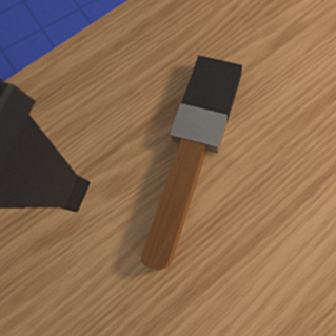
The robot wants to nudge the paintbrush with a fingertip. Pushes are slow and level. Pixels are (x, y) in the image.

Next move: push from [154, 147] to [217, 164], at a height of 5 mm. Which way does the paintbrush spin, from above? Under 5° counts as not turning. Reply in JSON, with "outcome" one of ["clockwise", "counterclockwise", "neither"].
{"outcome": "counterclockwise"}
